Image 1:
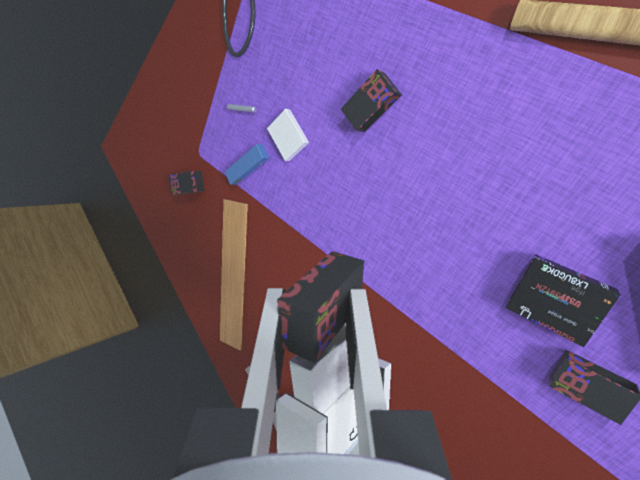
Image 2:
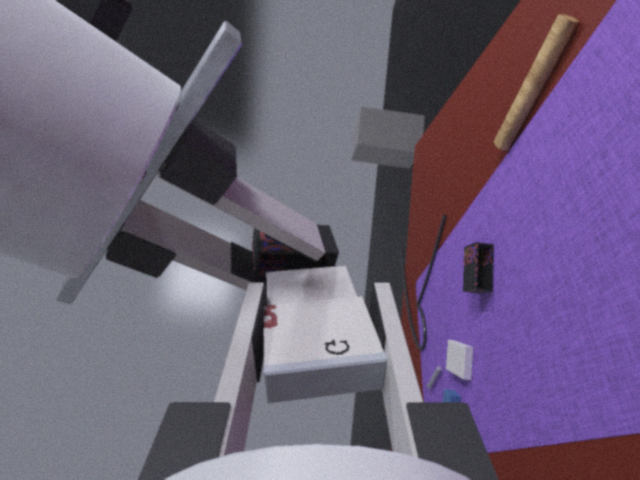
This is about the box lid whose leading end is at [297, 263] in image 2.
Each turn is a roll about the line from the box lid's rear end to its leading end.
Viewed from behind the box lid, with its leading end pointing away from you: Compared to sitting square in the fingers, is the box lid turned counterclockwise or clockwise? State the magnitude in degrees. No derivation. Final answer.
30 deg clockwise

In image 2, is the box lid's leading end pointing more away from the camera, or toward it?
toward

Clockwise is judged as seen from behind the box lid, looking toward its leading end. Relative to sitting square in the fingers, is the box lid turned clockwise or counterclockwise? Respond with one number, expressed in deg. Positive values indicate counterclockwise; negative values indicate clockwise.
-30
